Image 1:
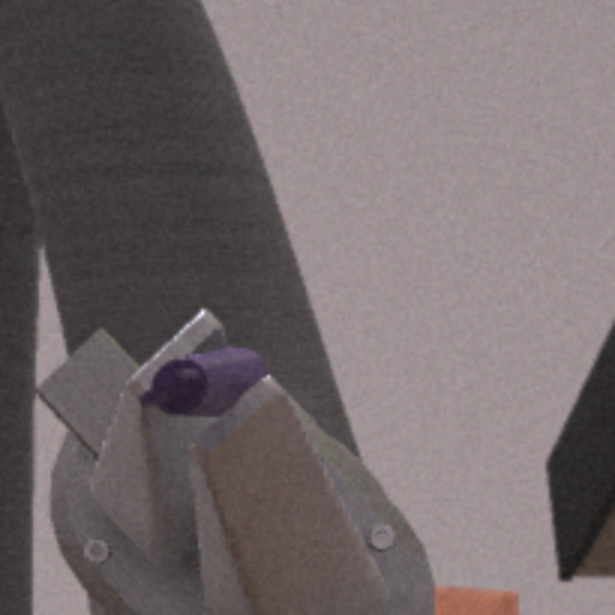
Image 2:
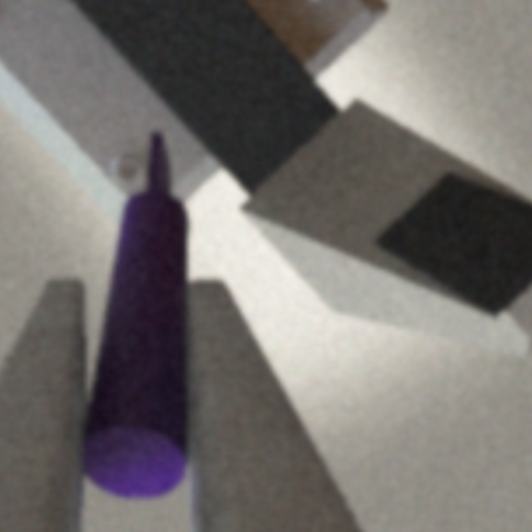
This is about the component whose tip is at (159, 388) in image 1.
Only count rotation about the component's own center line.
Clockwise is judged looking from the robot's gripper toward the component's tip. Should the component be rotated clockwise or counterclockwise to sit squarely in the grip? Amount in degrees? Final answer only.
Clockwise, 11°
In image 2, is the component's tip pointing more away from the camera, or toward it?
Away
